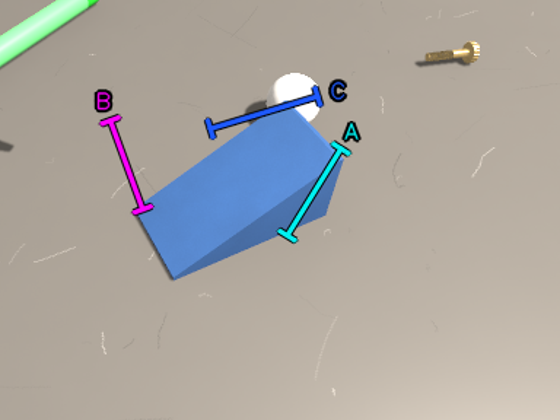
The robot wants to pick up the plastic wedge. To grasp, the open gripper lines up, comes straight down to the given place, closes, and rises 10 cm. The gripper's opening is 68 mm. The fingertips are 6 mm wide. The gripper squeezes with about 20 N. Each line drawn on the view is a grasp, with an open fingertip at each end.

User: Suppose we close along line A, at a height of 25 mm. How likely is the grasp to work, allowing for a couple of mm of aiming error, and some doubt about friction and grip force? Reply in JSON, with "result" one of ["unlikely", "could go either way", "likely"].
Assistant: {"result": "unlikely"}
